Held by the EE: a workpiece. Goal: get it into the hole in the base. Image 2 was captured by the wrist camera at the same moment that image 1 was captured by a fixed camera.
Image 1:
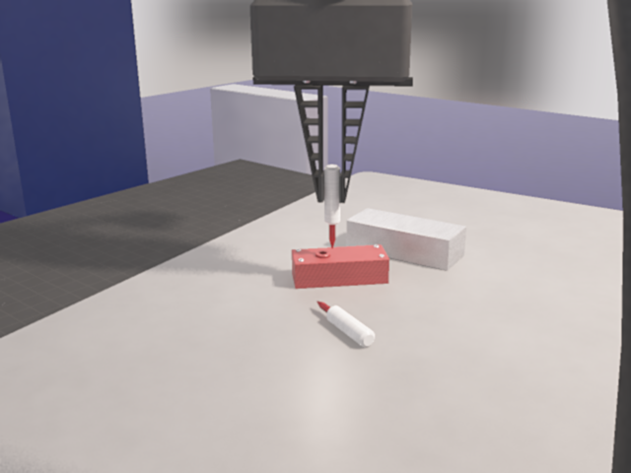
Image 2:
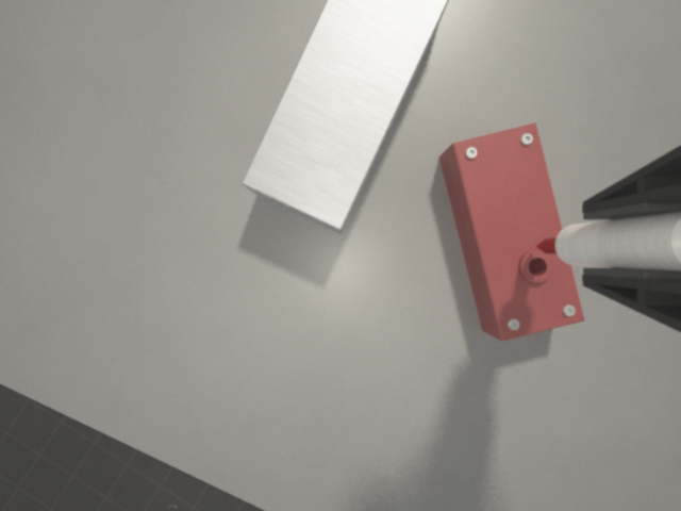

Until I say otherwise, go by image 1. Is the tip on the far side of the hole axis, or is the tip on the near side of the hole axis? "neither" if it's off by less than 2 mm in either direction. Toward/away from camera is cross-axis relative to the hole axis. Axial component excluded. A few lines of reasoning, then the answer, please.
Image 1: tip at x=332, y=248, hole at x=323, y=253
Image 2: tip at x=536, y=246, hole at x=537, y=266
Let g be the gap along the axis, d the offset away from image 1's camera, and s the offset to the right in image 1
s ≈ 7.7 mm
In image 1 it looks 3.4 mm out along the axis: 0.93 g + 0.37 d = 3.4
In image 2 it looks -0.7 mm out along the axis: 0.43 g - 0.89 d - 0.15 s = -0.7
Solving: g = 3.2 mm, d = 1.1 mm
Answer: neither
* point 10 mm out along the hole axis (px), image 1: x=323, y=241
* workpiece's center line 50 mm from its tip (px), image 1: x=332, y=190
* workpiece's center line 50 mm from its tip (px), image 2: x=636, y=242
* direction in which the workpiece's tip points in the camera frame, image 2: [-0.01, 0.00, 1.00]
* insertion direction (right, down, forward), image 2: [0.00, 0.00, 1.00]
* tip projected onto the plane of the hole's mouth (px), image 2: x=532, y=246
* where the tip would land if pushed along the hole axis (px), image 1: x=332, y=252
